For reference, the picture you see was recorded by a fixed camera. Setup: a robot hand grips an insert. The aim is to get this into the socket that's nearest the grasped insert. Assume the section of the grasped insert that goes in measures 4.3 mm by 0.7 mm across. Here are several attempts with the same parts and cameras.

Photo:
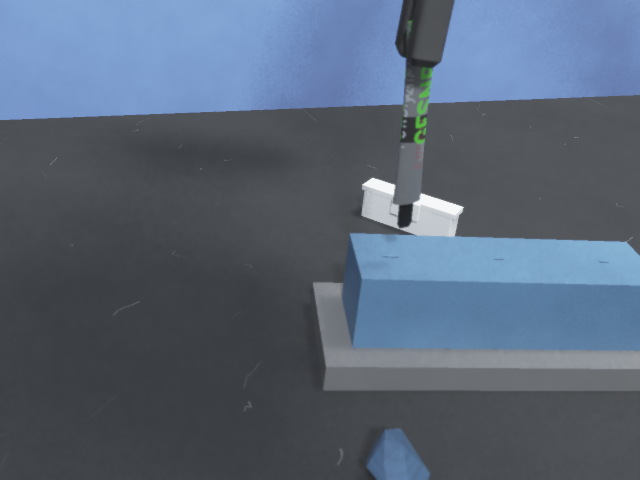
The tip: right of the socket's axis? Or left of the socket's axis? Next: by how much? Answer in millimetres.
2.4 mm right

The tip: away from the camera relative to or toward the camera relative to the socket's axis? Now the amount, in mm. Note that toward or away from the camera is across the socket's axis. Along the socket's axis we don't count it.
3.3 mm toward

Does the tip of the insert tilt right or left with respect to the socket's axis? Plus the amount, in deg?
3 deg right
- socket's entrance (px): (390, 256)
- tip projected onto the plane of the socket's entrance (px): (397, 263)

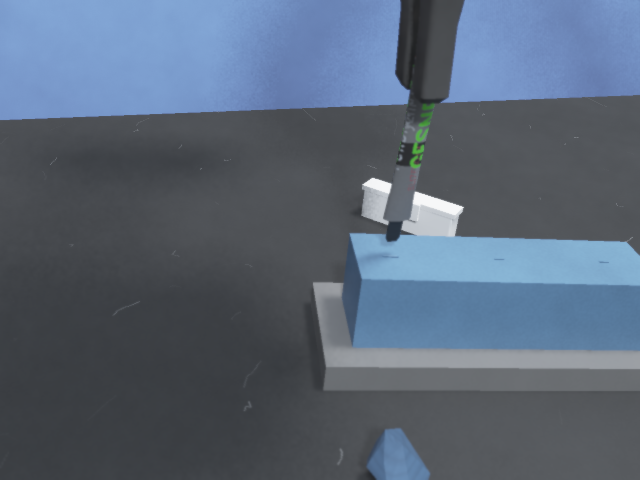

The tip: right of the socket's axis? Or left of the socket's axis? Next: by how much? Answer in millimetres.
0.4 mm left

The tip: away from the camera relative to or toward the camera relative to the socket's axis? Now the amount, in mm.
1.6 mm away

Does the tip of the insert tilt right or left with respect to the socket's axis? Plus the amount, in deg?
2 deg left
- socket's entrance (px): (390, 256)
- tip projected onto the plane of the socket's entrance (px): (389, 253)

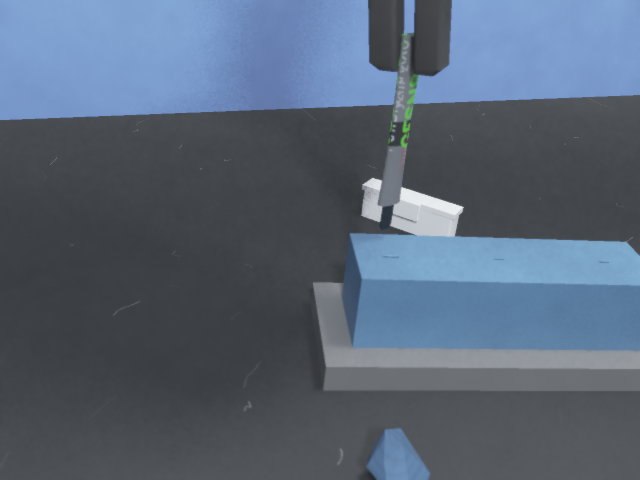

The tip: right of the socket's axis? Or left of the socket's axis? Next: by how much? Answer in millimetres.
2.9 mm left

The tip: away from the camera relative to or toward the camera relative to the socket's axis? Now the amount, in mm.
9.6 mm away

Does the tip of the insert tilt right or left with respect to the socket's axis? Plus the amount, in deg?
0 deg
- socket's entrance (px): (390, 256)
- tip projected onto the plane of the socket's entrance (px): (383, 239)

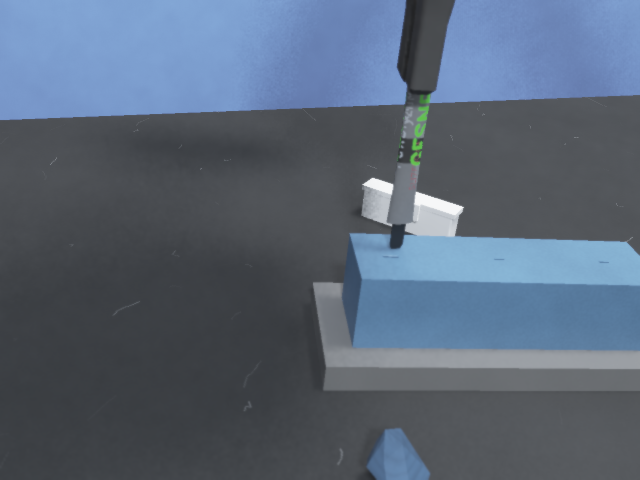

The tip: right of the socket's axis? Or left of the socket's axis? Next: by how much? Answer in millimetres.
1.0 mm right

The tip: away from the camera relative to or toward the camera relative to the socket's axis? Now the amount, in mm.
4.3 mm away

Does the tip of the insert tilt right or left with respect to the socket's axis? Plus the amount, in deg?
1 deg right
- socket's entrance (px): (390, 256)
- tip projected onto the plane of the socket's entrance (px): (395, 249)

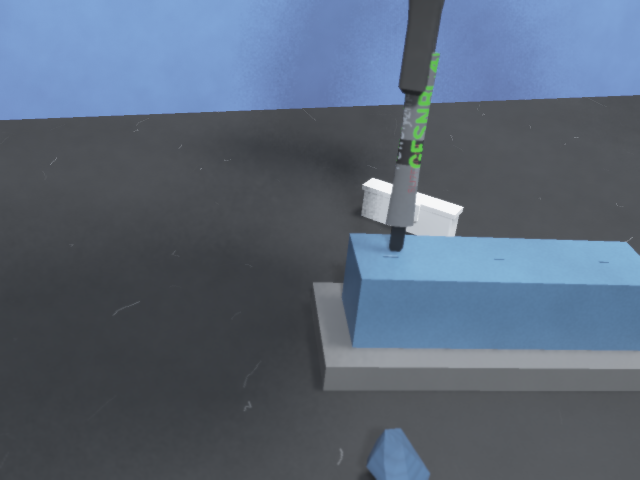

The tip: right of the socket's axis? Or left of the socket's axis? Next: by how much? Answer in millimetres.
1.1 mm right

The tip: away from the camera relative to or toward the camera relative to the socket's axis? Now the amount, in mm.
3.1 mm away

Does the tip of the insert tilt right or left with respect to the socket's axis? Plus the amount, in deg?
1 deg right
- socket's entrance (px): (390, 256)
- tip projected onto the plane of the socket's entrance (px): (395, 251)
